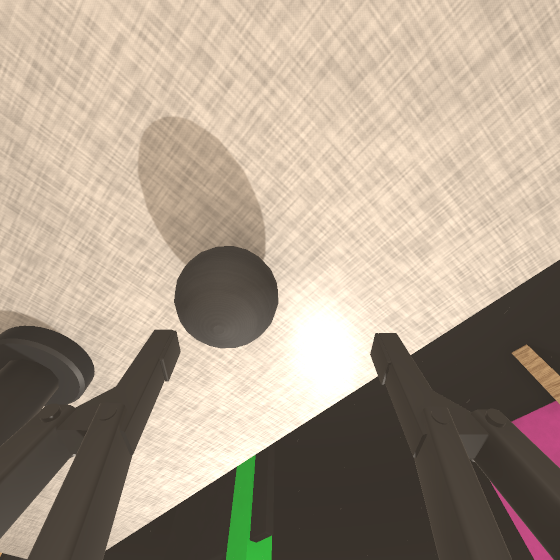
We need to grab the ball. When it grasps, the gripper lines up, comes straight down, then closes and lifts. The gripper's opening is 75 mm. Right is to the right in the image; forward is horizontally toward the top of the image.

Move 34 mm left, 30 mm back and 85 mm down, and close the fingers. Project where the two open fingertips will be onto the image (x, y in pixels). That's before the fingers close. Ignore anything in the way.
(173, 288) and (282, 290)

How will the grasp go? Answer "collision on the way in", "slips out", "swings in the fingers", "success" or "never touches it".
success

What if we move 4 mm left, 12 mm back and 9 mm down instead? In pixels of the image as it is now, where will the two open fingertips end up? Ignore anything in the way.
(181, 346) and (353, 349)

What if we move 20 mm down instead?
(192, 309) and (359, 312)

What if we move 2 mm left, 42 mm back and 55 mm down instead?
(213, 332) and (334, 333)

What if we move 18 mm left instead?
(132, 341) and (326, 343)
